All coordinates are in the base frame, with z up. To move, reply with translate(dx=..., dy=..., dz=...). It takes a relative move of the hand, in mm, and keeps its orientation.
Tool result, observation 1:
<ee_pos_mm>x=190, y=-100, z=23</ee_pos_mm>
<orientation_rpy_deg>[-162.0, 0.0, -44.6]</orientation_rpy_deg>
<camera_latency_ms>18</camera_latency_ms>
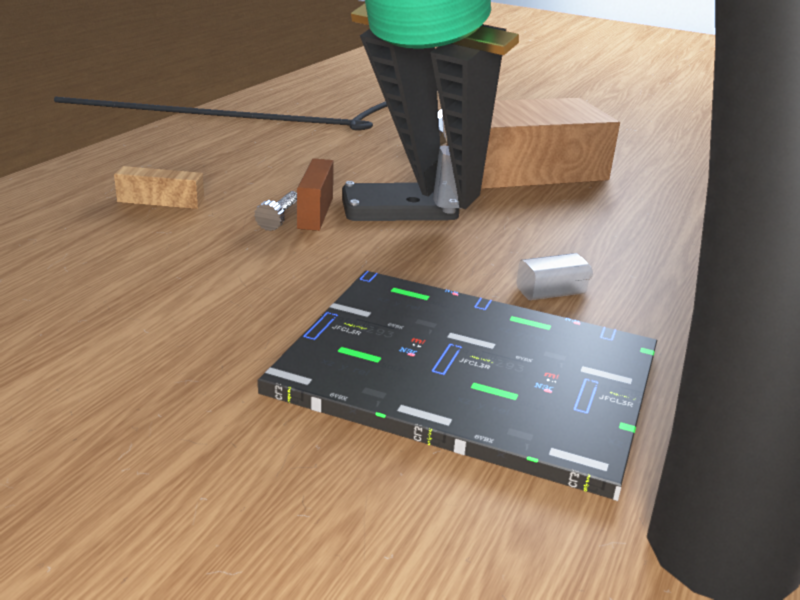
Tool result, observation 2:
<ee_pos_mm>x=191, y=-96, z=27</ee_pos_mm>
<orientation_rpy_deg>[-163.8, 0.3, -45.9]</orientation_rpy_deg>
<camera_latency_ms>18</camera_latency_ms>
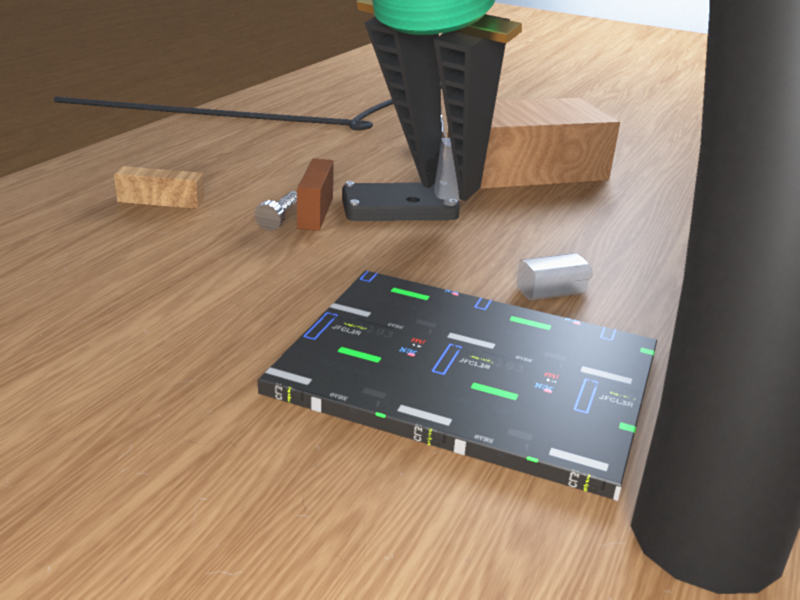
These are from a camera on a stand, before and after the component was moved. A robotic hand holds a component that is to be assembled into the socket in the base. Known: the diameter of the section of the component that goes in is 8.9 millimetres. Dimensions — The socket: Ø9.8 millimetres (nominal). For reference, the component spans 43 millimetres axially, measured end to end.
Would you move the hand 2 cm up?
translate(dx=0, dy=0, dz=20)
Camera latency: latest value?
18 ms
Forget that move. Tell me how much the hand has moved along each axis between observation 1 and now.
x=1, y=4, z=4
